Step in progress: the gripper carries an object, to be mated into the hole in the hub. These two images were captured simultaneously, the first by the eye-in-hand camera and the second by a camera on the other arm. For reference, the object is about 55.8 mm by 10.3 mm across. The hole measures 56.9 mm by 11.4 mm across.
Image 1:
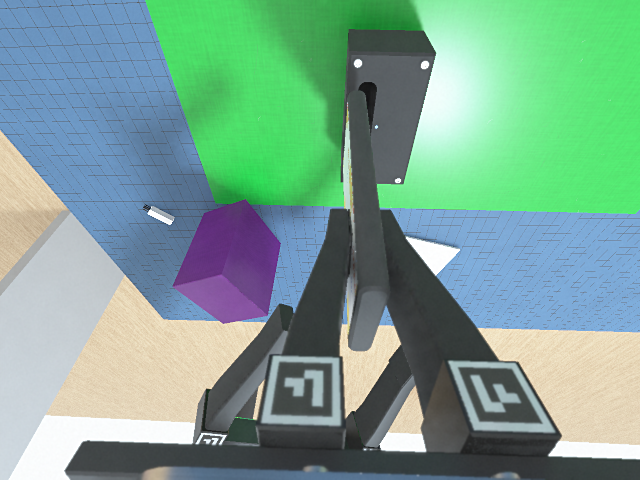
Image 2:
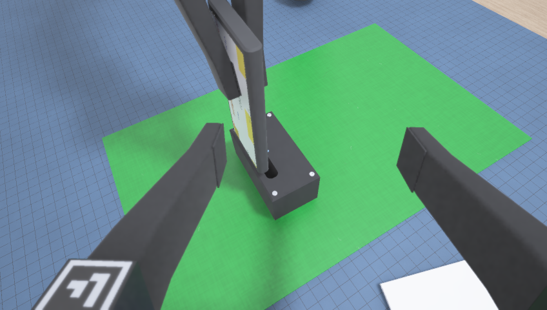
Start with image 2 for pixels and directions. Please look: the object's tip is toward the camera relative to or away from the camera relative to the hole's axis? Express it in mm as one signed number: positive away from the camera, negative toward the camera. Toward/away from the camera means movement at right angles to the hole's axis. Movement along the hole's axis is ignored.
-0.6
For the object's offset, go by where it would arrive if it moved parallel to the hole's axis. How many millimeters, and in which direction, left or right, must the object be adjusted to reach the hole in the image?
7.4 mm, right
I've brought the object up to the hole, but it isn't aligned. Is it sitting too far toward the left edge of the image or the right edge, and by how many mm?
The left edge, 7.4 mm
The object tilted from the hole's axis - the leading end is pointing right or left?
Left
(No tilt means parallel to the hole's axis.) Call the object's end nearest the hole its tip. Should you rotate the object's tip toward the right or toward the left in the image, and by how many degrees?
Toward the right, 2°
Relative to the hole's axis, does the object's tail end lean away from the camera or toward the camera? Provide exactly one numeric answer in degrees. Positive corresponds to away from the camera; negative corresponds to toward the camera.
-2
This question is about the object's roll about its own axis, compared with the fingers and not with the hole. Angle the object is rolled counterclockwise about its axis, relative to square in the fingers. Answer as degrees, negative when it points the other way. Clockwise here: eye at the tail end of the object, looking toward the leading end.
0
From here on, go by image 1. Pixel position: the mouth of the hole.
(363, 126)
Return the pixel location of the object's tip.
(353, 133)
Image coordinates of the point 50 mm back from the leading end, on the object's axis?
(356, 186)
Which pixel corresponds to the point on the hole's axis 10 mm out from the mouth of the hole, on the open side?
(364, 134)
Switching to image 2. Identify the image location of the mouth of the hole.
(259, 154)
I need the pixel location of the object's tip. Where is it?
(250, 149)
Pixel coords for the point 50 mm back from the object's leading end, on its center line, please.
(245, 113)
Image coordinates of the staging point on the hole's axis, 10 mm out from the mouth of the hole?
(258, 148)
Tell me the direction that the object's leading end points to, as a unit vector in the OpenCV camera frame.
[0.01, 0.53, 0.85]
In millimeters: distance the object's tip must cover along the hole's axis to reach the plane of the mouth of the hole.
12.3 mm
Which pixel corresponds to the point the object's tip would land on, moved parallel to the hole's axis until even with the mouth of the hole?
(252, 156)
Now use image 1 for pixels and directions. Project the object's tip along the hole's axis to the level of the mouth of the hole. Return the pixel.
(352, 123)
